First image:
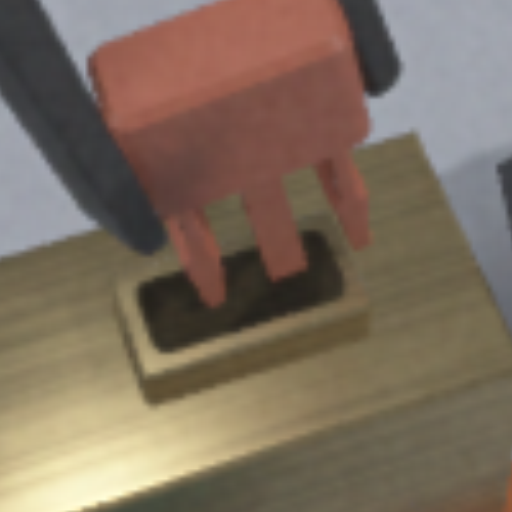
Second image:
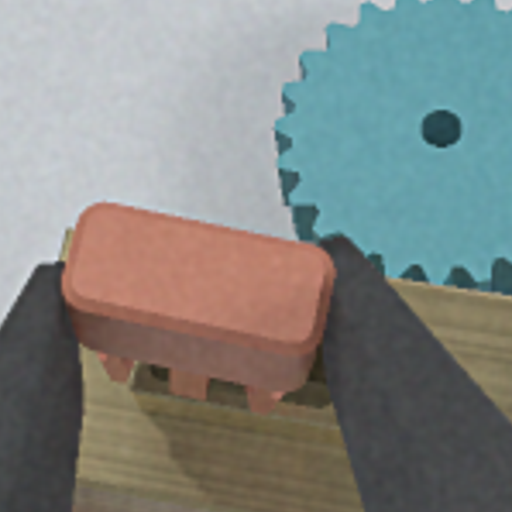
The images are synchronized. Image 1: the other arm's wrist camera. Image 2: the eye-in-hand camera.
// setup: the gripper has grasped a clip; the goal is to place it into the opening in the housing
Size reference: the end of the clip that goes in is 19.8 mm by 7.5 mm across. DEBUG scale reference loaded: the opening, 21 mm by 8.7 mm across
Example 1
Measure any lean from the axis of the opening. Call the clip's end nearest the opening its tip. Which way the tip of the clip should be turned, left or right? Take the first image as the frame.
It should be turned to the left.
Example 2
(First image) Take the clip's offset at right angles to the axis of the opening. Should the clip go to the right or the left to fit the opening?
It should go to the left.
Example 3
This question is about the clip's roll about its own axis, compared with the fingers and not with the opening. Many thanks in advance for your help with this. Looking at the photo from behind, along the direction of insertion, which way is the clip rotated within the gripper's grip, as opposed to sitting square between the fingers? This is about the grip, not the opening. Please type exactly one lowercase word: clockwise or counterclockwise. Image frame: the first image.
clockwise
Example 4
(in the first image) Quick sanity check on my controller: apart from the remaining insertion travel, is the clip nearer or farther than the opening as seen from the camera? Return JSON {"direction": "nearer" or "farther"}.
{"direction": "farther"}
